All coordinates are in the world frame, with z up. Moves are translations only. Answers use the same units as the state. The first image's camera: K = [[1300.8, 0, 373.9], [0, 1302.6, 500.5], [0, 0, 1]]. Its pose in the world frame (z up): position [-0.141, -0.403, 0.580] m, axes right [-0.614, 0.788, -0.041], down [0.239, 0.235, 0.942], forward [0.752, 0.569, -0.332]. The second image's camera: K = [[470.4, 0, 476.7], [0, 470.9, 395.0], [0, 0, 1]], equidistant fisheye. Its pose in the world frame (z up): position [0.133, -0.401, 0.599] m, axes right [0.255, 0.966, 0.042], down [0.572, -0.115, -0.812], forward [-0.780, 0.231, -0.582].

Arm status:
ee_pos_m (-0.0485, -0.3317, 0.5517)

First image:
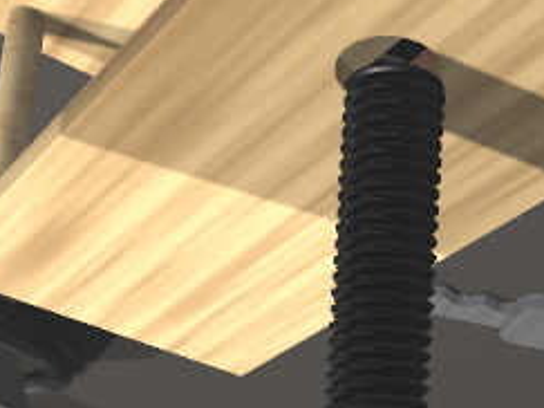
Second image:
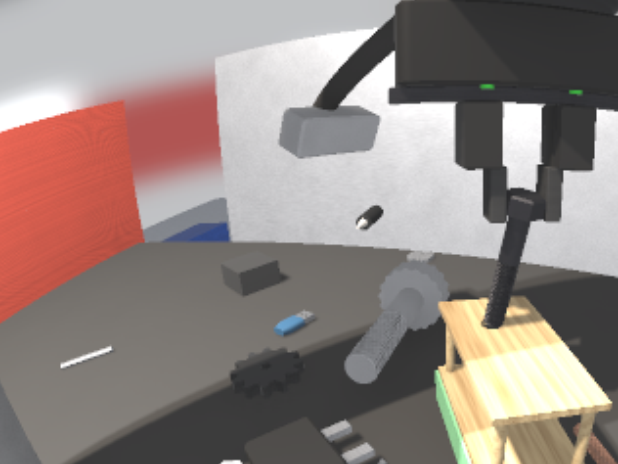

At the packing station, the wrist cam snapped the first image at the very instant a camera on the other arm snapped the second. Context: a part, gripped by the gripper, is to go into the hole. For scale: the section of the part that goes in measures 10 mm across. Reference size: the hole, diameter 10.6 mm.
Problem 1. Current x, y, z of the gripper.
(-0.0485, -0.3317, 0.5517)
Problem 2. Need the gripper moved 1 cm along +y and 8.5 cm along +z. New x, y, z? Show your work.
Now at (-0.0485, -0.3317, 0.5517)
Move by (0.0000, 0.0100, 0.0850)
x: -0.0485 + 0.0000 = -0.0485
y: -0.3317 + 0.0100 = -0.3217
z: 0.5517 + 0.0850 = 0.6367
Answer: (-0.0485, -0.3217, 0.6367)
